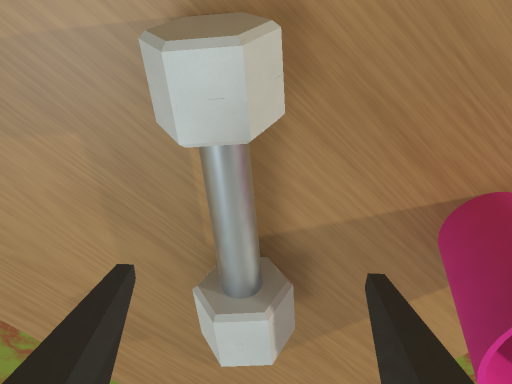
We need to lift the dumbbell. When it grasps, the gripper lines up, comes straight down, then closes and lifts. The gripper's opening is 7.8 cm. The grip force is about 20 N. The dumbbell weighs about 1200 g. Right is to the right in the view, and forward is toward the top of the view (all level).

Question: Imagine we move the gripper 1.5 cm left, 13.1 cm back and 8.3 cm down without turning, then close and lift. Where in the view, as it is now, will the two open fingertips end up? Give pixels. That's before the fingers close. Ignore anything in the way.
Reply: (173, 333) and (292, 338)

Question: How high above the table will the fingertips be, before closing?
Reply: 1.9 cm

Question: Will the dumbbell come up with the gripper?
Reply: No.
